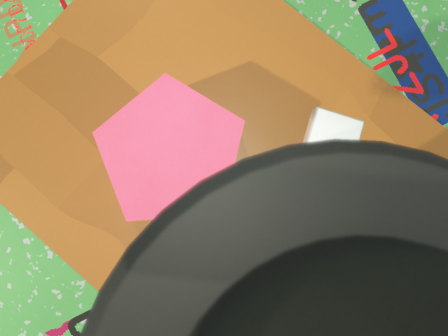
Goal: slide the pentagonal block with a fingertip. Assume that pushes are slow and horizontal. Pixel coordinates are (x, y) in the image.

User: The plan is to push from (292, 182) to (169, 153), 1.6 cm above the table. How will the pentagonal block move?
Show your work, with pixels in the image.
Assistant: In the image, it goes mostly left.
The center of mass is at (174, 154).
The push's line passes through the center of mass.
Pushing left, through the center of mass, slides it with almost no turn.
Answer: It slides along with almost no turn.
